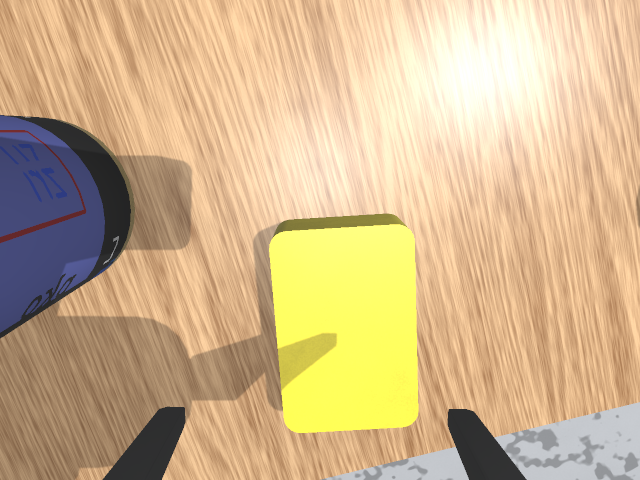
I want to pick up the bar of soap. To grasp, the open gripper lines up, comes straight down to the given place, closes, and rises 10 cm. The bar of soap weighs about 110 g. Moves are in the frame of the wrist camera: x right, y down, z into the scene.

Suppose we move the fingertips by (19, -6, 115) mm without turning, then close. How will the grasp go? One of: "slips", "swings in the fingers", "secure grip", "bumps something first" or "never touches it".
bumps something first
